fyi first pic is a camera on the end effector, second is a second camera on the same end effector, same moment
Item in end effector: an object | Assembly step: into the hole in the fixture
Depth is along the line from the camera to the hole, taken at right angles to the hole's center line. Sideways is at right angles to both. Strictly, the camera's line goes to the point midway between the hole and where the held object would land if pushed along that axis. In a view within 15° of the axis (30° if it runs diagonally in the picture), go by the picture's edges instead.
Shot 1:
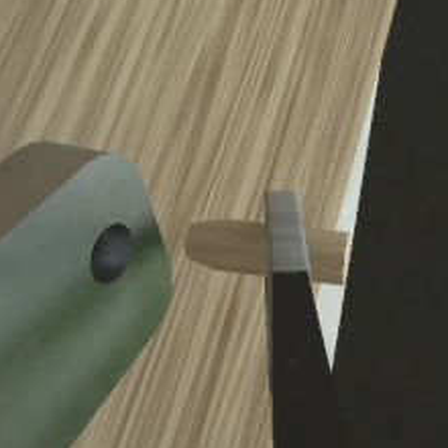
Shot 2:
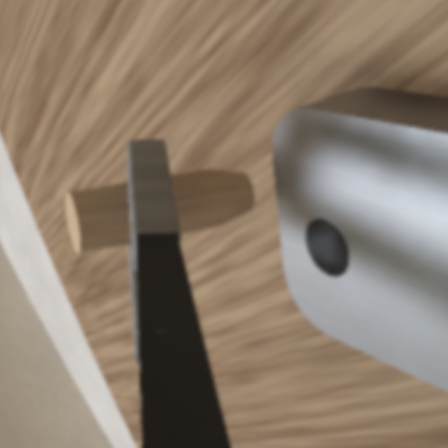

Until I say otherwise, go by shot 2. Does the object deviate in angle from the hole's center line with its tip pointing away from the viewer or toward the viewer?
toward
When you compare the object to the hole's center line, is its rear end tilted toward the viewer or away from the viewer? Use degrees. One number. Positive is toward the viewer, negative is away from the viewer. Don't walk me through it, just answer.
-9
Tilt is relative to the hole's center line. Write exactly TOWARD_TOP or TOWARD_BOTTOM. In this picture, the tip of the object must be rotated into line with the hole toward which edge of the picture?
TOWARD_TOP
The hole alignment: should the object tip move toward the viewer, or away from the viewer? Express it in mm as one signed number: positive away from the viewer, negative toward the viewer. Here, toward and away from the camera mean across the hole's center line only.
-9.6
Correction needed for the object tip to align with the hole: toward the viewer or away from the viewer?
toward
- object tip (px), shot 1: (191, 240)
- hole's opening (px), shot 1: (112, 253)
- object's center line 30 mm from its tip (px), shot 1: (318, 255)
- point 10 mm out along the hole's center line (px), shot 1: (152, 263)
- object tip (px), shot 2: (245, 191)
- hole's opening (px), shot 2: (326, 248)
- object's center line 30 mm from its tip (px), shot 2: (104, 217)
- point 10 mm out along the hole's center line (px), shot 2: (289, 266)
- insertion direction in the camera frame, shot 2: [0.81, -0.24, 0.53]
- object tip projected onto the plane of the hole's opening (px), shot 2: (267, 183)
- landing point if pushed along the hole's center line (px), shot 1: (170, 236)
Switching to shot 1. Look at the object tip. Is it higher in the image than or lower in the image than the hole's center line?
higher
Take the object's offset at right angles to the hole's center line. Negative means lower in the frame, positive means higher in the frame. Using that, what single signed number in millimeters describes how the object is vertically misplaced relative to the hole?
+6.6 mm
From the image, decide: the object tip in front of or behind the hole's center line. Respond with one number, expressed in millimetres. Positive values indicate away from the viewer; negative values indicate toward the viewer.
18.6
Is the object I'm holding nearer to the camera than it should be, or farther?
It's farther than it should be.
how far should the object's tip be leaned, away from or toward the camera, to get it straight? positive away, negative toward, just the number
+12°
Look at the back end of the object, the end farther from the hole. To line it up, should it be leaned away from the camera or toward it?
Toward it
